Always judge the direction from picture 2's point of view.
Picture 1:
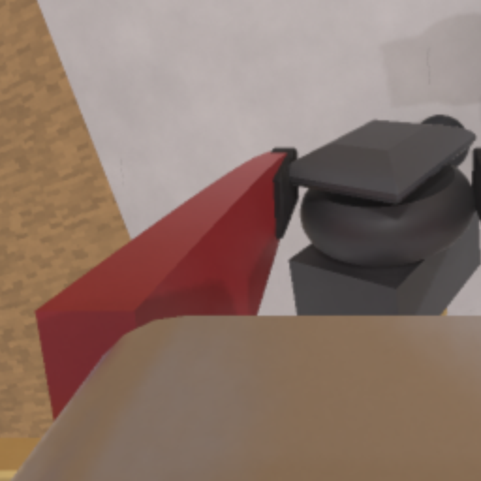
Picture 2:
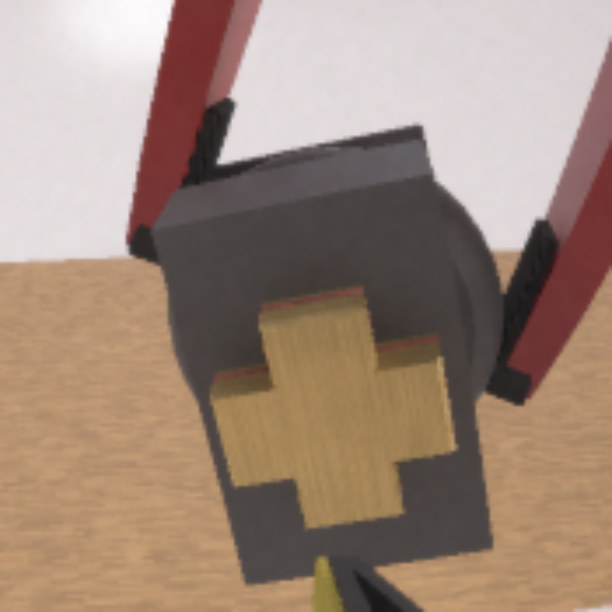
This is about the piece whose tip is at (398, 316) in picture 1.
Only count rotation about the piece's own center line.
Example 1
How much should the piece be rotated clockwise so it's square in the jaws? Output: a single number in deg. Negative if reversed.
32
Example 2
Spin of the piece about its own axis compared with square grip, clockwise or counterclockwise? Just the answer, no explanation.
Counterclockwise
